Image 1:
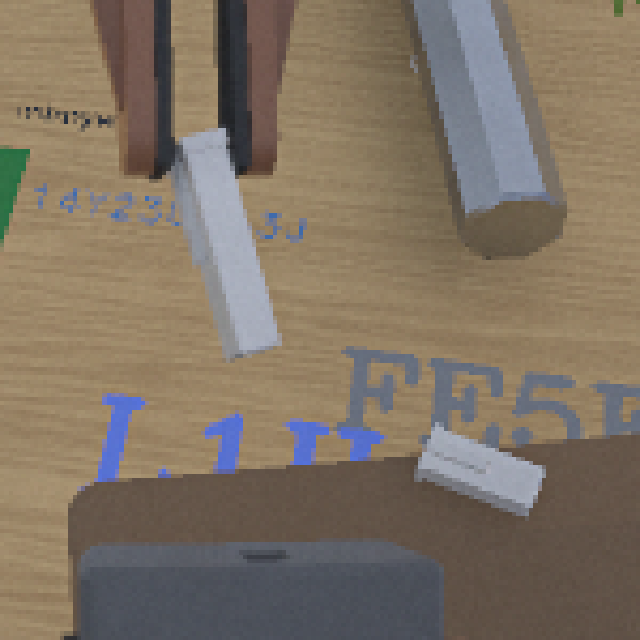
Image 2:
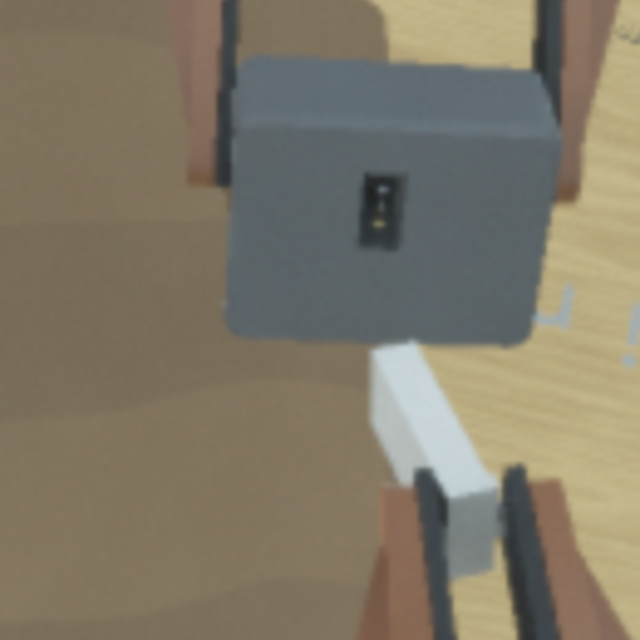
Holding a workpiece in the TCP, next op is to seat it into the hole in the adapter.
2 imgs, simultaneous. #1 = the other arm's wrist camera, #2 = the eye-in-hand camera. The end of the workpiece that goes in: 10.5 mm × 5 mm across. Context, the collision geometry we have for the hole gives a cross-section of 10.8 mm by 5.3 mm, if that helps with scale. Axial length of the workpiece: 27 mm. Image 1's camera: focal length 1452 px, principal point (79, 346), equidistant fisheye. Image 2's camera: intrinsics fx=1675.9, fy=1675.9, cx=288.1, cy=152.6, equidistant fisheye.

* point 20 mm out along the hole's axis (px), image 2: (393, 303)
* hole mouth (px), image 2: (382, 212)
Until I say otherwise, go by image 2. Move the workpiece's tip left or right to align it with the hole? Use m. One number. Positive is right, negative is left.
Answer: 0.0012
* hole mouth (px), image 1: (266, 555)
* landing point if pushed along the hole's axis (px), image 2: (378, 268)
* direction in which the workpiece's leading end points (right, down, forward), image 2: [-0.26, -0.49, 0.83]
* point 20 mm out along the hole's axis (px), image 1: (264, 382)
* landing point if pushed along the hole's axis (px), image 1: (255, 549)
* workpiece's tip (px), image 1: (252, 353)
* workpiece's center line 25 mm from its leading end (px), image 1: (198, 156)
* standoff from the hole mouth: 0.0238 m
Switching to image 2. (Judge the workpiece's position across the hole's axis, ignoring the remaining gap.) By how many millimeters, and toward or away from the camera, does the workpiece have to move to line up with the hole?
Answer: 8.1 mm toward the camera.
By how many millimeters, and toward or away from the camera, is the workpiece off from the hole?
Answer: 8.1 mm away from the camera.
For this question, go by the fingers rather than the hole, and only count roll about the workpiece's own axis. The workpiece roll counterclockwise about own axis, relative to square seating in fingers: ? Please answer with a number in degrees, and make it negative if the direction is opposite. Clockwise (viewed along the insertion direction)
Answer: 0
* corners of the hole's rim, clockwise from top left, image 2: (364, 173), (407, 175), (399, 250), (356, 248)
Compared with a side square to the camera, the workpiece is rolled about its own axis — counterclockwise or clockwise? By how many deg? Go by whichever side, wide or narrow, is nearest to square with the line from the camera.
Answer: clockwise, 22°
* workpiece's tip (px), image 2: (391, 381)
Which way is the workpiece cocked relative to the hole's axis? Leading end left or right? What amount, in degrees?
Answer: left, 14°
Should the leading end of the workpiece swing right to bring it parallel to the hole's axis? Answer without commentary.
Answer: yes
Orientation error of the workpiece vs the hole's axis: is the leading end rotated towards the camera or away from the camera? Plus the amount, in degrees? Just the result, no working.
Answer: towards, 3°
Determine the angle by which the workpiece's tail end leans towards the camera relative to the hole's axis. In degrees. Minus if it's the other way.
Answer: -3
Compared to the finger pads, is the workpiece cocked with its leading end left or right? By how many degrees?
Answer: left, 14°
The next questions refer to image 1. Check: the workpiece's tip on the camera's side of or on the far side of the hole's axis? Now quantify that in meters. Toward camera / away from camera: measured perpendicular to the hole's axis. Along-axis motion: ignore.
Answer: far side, 0.0081 m
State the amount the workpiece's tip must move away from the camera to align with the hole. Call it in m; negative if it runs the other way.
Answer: -0.0081
